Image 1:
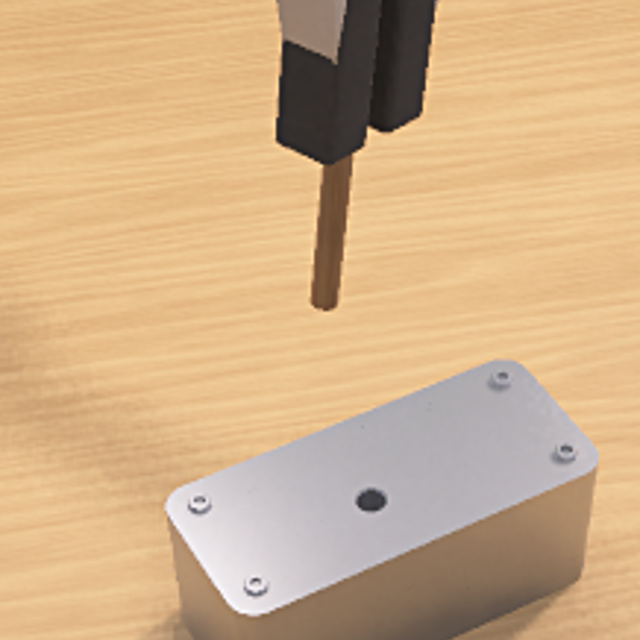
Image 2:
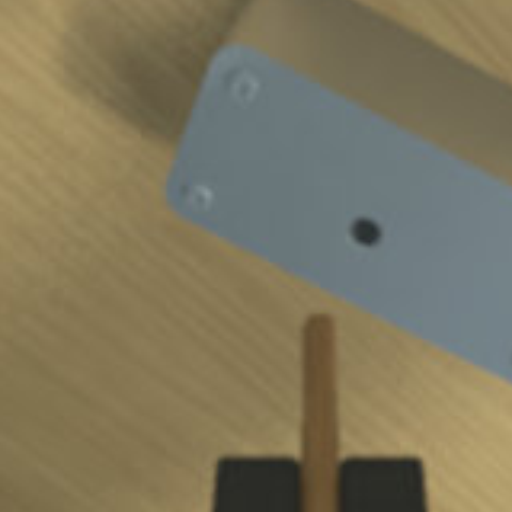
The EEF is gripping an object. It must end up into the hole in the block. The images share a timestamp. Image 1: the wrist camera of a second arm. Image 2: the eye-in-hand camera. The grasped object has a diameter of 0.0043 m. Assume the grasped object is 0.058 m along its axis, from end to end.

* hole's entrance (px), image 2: (364, 233)
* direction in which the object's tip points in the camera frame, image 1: [-0.11, 0.69, 0.72]
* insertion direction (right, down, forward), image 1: [0.00, 0.56, 0.83]
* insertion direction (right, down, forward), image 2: [0.21, -0.72, 0.66]
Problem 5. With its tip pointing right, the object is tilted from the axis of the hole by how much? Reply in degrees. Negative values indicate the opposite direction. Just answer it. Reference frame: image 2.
-11
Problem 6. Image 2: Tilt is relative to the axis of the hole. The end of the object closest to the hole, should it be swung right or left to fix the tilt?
It should be swung right.
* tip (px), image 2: (320, 326)
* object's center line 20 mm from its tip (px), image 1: (336, 180)
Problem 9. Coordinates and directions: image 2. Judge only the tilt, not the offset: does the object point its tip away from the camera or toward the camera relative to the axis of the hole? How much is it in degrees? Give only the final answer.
away, 4°
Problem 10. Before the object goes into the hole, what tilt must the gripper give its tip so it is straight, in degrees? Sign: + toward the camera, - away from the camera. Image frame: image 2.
+4°
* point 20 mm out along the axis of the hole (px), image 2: (338, 308)
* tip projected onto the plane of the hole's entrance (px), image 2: (371, 180)
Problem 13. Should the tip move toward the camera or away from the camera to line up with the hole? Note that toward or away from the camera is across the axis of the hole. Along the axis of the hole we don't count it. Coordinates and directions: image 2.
away
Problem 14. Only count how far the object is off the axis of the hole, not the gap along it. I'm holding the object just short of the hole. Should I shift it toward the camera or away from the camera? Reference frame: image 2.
I should shift it away from the camera.
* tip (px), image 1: (324, 303)
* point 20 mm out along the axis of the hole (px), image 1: (370, 412)
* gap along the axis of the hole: 36.9 mm
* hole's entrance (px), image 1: (371, 499)
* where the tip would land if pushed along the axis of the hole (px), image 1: (330, 473)
